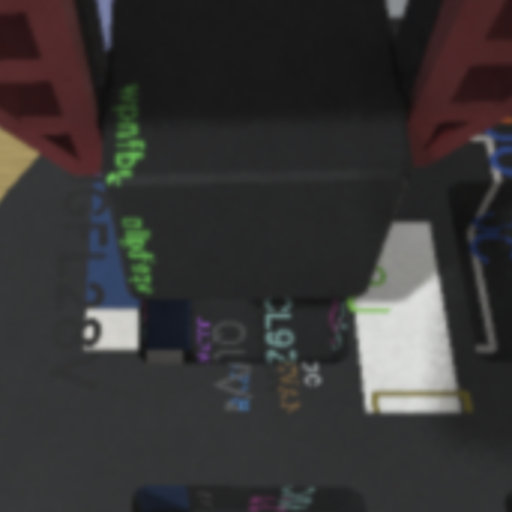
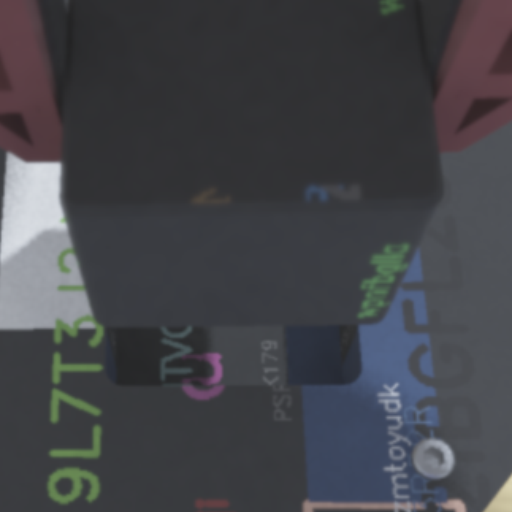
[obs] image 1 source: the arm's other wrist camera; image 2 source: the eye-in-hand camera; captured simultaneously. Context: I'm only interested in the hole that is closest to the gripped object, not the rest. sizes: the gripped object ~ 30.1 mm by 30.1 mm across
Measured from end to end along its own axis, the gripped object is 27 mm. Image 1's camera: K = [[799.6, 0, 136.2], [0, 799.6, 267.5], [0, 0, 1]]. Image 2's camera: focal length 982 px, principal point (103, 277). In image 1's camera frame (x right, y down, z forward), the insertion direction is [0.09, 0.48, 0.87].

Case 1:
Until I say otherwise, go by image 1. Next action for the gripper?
It's lined up and straight, so push it straight in.
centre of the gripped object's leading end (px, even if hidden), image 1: (242, 199)
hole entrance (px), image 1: (239, 270)
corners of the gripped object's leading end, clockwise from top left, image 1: (138, 118), (342, 111), (363, 295), (131, 297)
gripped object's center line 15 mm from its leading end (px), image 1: (246, 129)
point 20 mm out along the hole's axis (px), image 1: (242, 198)
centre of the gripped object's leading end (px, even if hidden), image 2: (233, 198)
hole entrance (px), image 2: (229, 267)
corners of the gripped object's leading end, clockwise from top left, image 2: (104, 90), (358, 82), (380, 320), (98, 323)
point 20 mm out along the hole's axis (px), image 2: (233, 194)
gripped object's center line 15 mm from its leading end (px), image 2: (238, 124)
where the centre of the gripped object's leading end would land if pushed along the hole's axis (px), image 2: (229, 268)
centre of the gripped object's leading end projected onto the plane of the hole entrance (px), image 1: (239, 269)
